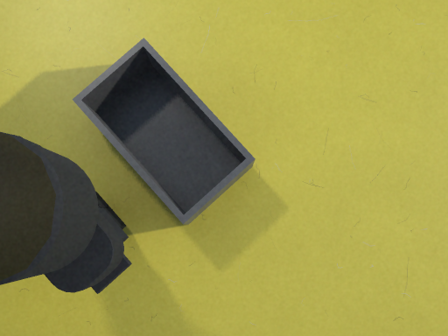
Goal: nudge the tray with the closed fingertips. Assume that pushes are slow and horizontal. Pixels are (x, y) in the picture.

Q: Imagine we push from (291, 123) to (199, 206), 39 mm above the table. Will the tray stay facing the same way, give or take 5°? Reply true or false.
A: false
